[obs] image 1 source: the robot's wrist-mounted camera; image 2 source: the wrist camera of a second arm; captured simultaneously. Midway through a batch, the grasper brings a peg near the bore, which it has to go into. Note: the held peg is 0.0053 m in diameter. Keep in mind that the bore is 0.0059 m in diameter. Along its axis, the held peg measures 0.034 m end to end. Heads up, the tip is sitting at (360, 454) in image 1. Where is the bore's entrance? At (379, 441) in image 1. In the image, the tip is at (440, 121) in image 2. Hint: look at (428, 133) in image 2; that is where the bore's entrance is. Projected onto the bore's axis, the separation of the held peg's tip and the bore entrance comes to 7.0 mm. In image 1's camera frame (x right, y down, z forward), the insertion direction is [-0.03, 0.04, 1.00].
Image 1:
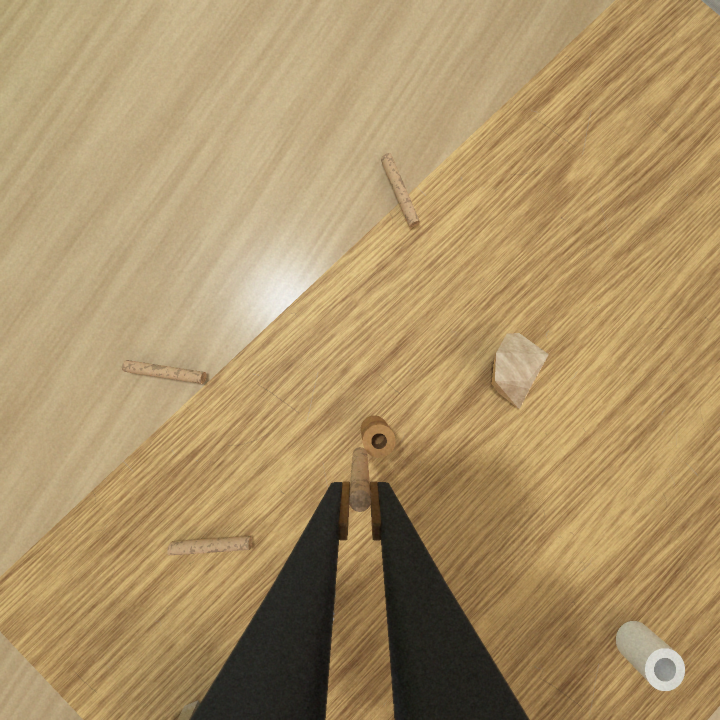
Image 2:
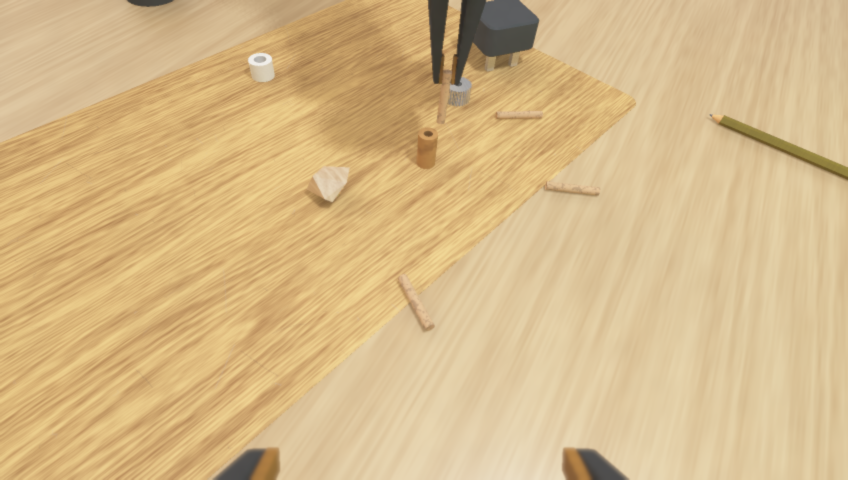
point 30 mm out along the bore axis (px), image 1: (389, 465)
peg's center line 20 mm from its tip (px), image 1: (360, 477)
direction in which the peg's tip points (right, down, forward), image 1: [0.00, -0.02, 1.00]
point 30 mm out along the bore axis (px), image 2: (432, 92)
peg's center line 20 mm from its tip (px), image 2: (444, 93)
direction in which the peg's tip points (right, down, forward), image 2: [-0.09, 0.67, 0.73]
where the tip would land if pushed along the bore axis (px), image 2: (439, 130)
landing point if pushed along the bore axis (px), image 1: (359, 449)
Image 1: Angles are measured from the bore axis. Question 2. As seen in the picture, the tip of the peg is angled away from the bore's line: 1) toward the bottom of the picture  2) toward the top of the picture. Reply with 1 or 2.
2
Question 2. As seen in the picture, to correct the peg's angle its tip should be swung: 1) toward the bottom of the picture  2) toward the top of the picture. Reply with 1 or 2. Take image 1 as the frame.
1
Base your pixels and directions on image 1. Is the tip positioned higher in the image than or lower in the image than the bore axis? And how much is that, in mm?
3 mm lower
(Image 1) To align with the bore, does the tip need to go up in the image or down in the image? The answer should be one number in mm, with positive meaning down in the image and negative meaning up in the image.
-3
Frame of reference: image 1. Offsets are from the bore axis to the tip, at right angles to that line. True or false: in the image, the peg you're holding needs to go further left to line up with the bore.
False
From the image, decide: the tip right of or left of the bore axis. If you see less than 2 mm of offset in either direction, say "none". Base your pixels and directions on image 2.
right
